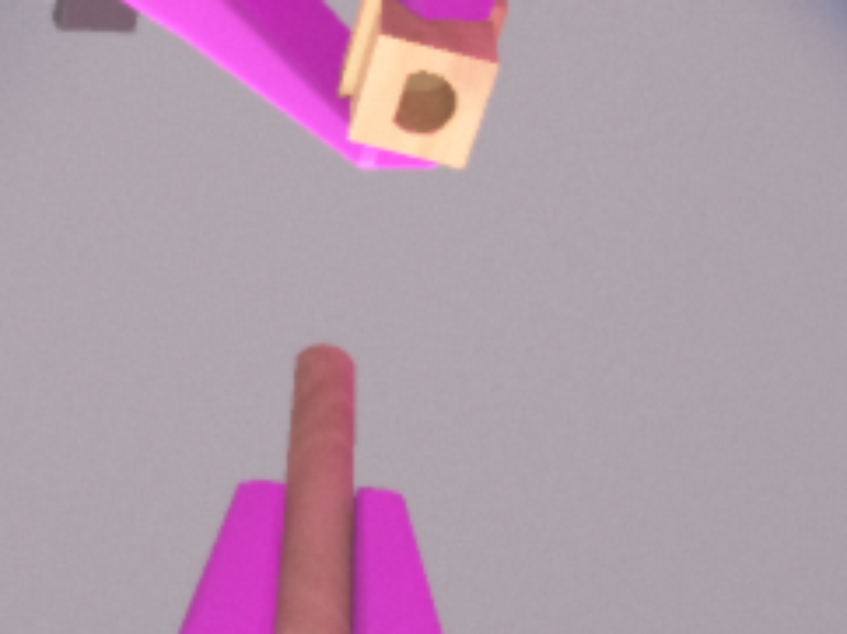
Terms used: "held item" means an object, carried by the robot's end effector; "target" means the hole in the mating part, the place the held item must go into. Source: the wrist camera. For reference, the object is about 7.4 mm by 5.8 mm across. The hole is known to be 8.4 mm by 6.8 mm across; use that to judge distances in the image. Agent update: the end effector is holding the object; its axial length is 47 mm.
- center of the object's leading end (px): x=323, y=371
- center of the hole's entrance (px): x=422, y=102
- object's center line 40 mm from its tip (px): x=311, y=605
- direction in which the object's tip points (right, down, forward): [0.09, -0.39, 0.91]
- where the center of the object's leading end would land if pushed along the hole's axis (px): x=332, y=262
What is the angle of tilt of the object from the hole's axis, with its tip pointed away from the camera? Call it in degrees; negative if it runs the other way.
4.3
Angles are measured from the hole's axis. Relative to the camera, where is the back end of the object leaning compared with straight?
Toward the camera
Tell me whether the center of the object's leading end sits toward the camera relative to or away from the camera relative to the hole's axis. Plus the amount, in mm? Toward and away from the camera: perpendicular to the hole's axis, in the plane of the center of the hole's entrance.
away, 23.3 mm
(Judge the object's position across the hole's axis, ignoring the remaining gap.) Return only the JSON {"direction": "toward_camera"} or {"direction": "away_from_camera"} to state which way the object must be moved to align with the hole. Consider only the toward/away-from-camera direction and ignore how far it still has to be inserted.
{"direction": "toward_camera"}
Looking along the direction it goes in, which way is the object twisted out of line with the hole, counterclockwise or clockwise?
It's twisted 40.2° counterclockwise out of line.
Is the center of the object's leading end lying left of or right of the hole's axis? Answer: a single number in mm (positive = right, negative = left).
-10.4
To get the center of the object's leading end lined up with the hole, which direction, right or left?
right
